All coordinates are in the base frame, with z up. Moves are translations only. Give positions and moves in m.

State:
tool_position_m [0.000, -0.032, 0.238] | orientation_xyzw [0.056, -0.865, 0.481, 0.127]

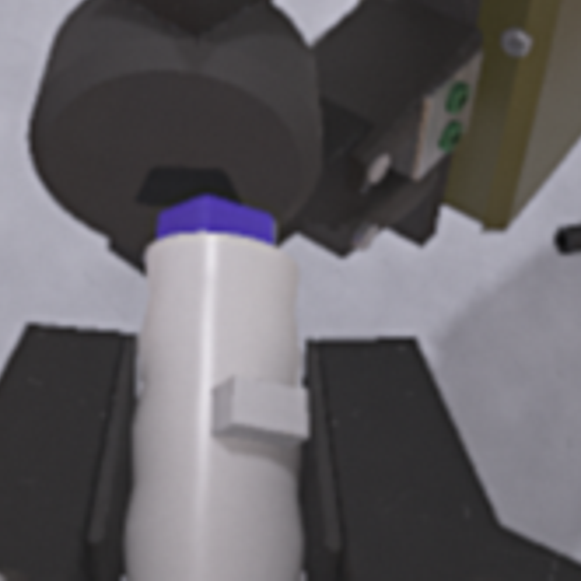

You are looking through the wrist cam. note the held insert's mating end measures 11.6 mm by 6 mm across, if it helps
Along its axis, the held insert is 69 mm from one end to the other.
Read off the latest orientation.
[0.056, -0.865, 0.481, 0.127]
